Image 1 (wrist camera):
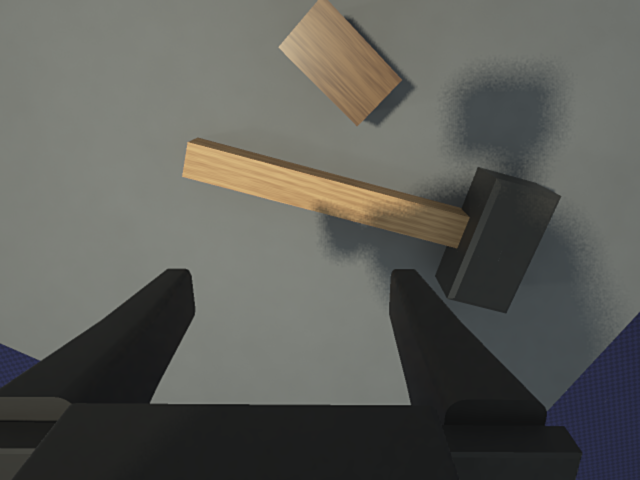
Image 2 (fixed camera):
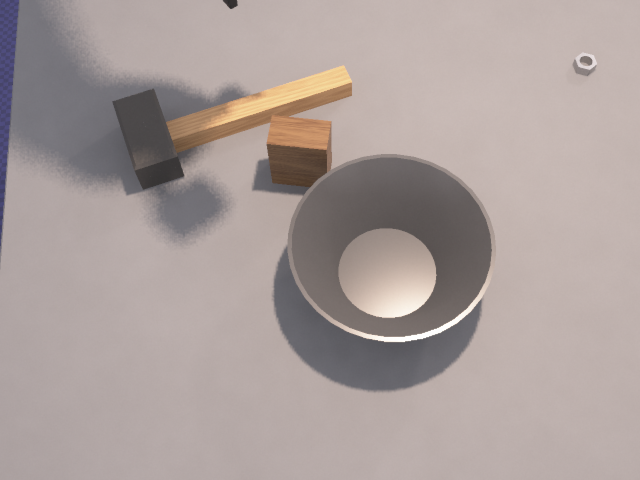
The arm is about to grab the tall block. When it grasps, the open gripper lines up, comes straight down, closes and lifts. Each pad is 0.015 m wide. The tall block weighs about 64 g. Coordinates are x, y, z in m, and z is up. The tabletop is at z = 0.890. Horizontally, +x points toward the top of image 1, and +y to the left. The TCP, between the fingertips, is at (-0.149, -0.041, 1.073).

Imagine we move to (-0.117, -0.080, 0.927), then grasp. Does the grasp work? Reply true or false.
false

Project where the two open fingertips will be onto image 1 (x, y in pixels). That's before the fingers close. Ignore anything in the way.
(330, 122) and (429, 122)
